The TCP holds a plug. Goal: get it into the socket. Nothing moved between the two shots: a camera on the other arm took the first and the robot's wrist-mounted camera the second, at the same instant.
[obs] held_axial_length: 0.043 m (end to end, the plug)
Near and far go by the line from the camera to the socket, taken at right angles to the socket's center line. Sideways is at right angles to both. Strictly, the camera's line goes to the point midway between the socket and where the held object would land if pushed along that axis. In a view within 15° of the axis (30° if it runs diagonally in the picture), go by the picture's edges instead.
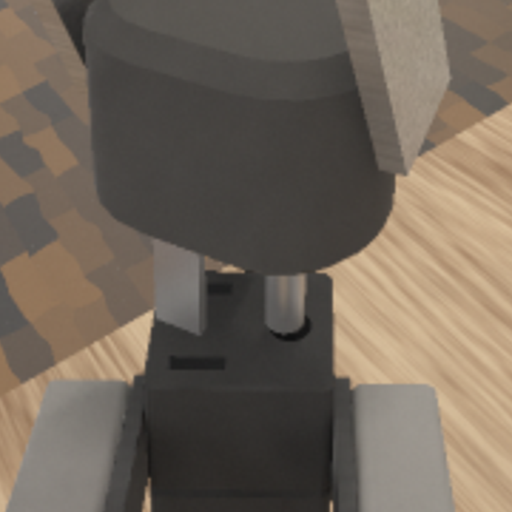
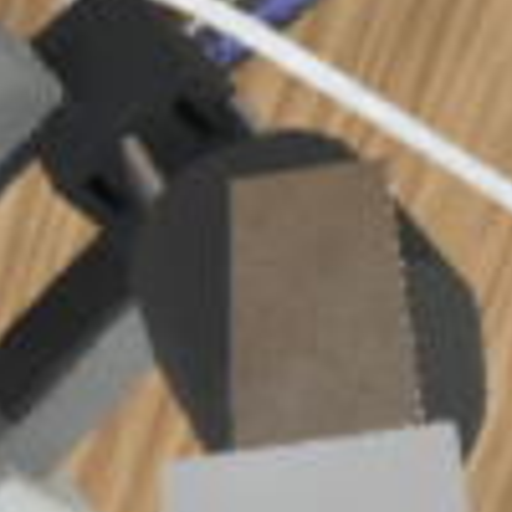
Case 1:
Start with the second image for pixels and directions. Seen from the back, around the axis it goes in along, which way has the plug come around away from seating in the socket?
Clockwise
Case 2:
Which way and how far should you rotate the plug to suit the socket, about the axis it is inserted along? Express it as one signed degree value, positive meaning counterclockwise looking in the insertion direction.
+26°
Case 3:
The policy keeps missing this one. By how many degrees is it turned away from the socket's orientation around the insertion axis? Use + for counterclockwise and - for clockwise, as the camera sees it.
-26°
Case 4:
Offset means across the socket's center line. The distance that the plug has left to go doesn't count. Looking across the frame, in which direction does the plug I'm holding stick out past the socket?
To the right.
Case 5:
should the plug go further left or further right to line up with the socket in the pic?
further left
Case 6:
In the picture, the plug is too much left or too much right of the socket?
Too much right
